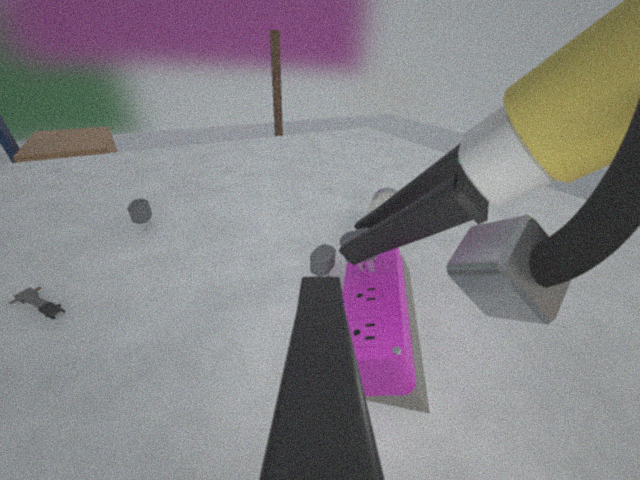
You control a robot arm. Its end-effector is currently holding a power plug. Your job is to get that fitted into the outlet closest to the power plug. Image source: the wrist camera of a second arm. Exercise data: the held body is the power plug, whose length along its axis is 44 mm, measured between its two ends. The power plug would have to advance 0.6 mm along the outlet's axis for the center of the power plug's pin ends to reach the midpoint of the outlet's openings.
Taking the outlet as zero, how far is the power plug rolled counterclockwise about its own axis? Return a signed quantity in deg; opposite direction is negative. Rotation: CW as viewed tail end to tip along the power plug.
7.3
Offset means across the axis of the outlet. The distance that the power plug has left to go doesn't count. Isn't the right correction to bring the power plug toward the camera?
No
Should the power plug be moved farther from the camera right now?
Yes
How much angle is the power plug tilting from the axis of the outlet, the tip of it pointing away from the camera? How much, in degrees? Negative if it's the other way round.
2.4
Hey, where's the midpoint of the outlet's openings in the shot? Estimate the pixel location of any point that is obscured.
(367, 266)
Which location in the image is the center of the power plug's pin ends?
(367, 268)
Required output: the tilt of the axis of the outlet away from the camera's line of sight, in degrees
53.3
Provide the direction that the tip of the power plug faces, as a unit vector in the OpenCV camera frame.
[0.33, 0.80, 0.51]
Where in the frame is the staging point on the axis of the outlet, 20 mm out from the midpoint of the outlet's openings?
(362, 251)
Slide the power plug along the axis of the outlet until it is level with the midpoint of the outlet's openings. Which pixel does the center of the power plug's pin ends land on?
(367, 269)
